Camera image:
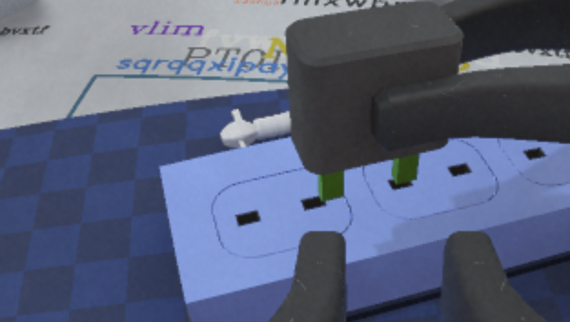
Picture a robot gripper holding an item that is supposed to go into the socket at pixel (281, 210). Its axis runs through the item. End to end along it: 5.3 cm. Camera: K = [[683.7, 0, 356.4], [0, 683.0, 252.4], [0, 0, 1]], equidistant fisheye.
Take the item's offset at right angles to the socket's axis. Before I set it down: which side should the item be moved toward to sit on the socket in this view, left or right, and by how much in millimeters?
Left, 27 millimeters
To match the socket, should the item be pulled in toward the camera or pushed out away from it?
Pushed out
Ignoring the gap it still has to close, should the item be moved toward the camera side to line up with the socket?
No
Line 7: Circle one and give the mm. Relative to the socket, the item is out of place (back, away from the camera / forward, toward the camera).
Forward, toward the camera, 16 mm
